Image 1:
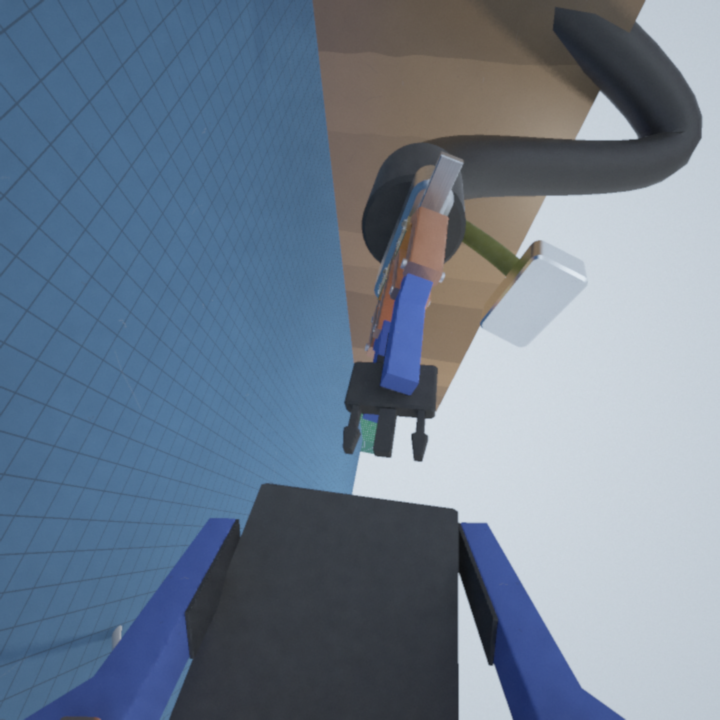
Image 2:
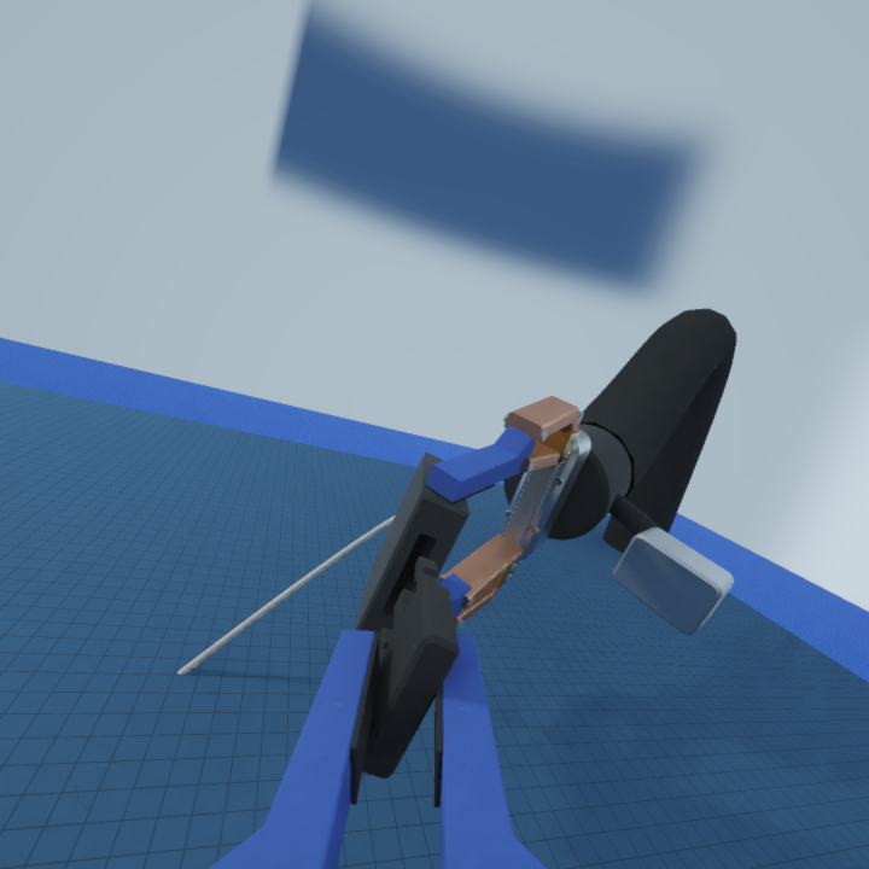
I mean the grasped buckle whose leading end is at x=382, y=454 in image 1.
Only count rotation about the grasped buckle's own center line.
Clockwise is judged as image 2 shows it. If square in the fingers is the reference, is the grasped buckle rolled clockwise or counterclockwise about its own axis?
clockwise

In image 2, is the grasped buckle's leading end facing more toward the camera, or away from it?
away

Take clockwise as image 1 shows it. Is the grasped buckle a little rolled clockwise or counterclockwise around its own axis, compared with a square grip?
counterclockwise
